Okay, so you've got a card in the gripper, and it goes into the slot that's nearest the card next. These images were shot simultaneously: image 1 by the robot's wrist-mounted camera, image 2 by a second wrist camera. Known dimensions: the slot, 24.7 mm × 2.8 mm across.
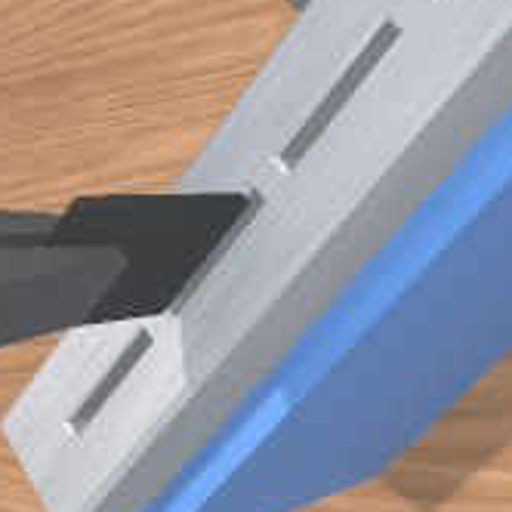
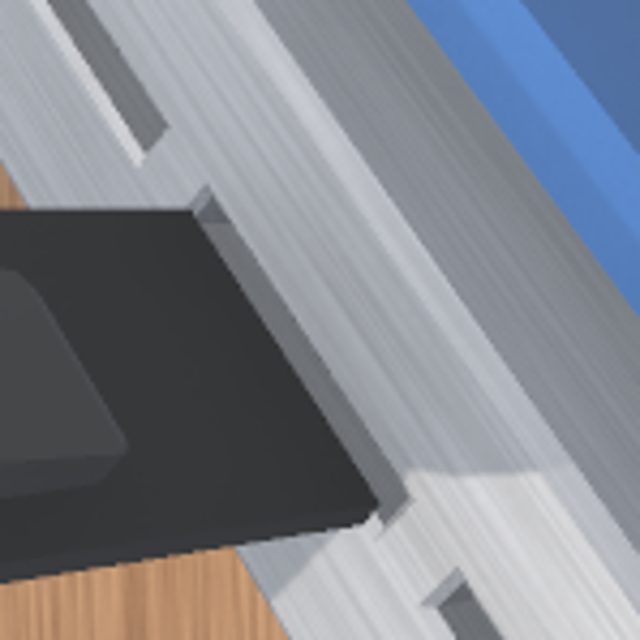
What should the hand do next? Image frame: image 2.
It's lined up and straight, so slide it straight in.
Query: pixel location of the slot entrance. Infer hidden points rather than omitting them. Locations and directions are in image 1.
(209, 253)
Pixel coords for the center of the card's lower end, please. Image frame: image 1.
(201, 255)
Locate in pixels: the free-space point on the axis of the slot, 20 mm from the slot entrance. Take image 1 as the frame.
(112, 261)
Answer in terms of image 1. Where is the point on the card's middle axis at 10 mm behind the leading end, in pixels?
(154, 259)
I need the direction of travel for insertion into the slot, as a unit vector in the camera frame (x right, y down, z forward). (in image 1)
[0.67, 0.00, 0.75]
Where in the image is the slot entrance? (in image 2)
(288, 356)
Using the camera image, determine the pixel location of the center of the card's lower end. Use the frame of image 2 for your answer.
(275, 361)
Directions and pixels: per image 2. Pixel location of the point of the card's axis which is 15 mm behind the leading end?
(105, 375)
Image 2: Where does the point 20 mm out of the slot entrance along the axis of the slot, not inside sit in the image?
(60, 374)
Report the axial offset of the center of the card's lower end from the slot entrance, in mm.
1.5 mm
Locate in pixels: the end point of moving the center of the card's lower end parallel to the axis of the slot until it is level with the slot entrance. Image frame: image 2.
(290, 360)
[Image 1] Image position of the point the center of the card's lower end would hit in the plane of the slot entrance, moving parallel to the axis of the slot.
(208, 255)
